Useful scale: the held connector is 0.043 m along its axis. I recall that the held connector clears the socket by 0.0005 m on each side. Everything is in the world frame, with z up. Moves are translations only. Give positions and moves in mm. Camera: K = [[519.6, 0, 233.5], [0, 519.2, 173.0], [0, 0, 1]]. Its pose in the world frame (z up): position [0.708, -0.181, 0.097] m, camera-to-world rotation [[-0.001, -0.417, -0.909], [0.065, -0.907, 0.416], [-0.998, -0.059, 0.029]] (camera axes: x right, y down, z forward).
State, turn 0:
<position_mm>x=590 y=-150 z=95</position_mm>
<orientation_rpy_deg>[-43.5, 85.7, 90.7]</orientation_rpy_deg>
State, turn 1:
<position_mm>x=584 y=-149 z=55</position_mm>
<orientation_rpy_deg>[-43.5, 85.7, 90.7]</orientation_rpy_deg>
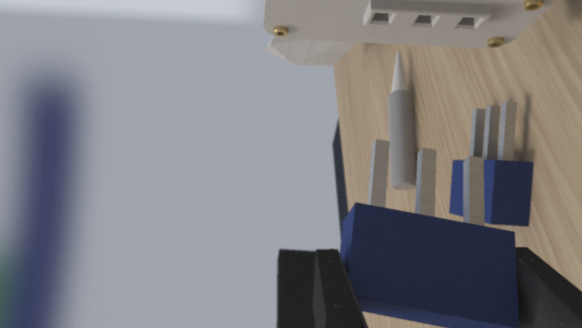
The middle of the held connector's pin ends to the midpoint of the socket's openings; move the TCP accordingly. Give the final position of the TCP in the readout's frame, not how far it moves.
x=591 y=-112 z=54
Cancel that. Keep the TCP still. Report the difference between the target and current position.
x=0 y=0 z=0
